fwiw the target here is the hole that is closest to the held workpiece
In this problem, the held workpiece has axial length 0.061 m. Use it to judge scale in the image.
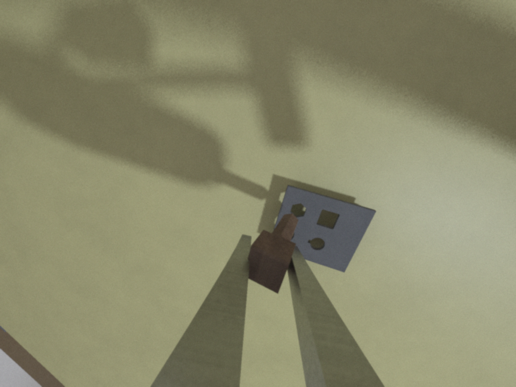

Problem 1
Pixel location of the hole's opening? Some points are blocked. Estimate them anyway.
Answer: (298, 210)

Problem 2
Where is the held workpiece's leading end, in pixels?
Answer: (289, 220)

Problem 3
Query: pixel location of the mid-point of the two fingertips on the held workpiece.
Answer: (268, 243)

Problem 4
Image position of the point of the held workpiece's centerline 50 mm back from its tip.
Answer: (270, 257)

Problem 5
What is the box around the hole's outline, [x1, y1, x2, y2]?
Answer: [290, 203, 306, 217]

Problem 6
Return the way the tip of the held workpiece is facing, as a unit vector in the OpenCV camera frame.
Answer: [0.36, -0.24, 0.90]

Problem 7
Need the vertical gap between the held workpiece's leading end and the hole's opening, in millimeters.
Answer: 14 mm

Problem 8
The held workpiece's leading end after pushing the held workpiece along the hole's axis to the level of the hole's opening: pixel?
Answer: (290, 213)

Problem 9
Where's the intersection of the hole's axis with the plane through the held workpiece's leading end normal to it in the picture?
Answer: (298, 217)

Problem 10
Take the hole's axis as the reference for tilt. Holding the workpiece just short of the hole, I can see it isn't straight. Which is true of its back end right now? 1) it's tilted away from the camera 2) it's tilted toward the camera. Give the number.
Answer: 2

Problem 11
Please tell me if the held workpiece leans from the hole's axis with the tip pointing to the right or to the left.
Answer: right

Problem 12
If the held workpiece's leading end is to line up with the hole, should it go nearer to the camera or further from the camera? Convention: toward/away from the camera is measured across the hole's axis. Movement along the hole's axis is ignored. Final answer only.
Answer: nearer

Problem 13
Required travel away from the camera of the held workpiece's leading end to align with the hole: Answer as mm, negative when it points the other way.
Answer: -3

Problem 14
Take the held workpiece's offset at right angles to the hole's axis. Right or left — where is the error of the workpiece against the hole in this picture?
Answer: Left
